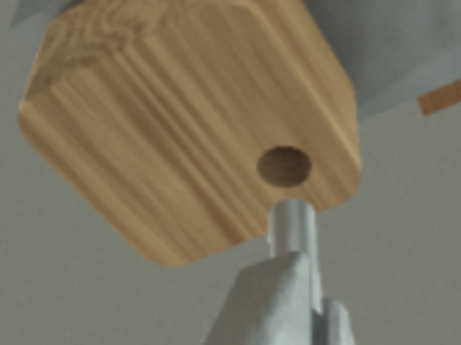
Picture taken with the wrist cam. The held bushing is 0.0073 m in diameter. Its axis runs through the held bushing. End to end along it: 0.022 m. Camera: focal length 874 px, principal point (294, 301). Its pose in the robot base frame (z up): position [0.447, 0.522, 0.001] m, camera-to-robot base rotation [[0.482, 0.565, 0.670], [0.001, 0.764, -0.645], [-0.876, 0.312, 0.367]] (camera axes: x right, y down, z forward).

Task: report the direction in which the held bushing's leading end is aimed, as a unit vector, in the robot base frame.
[0.00, -1.00, 0.05]
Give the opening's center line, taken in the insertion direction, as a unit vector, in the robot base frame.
[0.00, -1.00, 0.00]
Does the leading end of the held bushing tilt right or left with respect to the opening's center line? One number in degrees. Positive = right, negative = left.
-2
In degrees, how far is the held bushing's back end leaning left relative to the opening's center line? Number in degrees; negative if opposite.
-2
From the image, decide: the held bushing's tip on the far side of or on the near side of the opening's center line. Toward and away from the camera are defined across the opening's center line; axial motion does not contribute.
near side
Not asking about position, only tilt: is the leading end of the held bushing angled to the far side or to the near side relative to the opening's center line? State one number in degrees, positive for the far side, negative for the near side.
1
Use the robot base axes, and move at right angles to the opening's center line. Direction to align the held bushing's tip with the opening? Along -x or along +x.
+x
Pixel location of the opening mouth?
(284, 167)
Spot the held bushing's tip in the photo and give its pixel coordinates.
(291, 215)
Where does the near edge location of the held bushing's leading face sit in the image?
(291, 198)
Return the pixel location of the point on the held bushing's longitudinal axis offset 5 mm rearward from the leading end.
(293, 237)
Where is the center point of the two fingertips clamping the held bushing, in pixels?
(294, 290)
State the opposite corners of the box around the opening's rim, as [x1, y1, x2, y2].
[257, 146, 312, 188]
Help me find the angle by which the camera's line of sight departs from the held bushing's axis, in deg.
43
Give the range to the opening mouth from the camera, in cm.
15.5 cm
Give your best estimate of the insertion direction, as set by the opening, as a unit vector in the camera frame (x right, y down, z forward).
[0.00, -0.76, 0.65]
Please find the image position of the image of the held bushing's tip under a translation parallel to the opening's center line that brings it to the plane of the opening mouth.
(291, 149)
